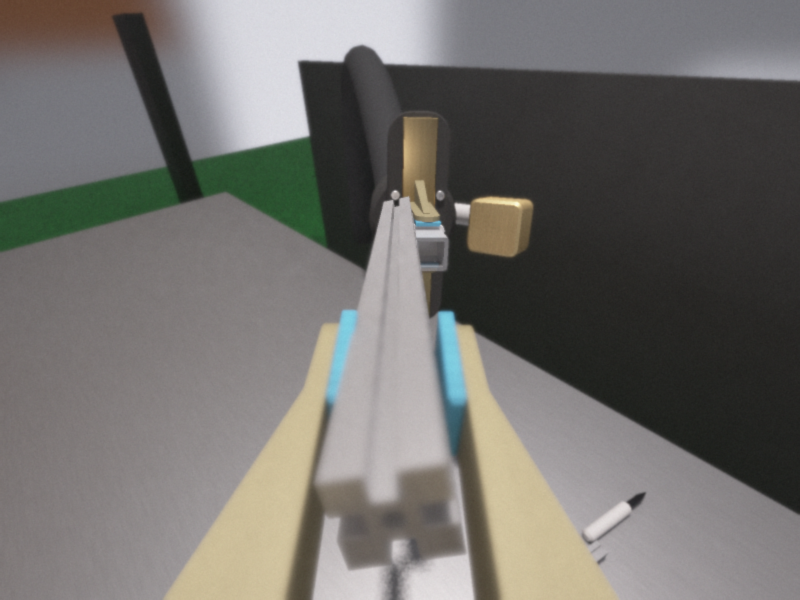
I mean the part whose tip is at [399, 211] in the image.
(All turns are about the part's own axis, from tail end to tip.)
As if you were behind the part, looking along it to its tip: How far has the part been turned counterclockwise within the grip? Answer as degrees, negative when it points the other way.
13
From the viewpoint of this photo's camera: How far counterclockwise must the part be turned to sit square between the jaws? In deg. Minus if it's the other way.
-13
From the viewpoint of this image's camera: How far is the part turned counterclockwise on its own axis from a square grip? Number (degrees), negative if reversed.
13
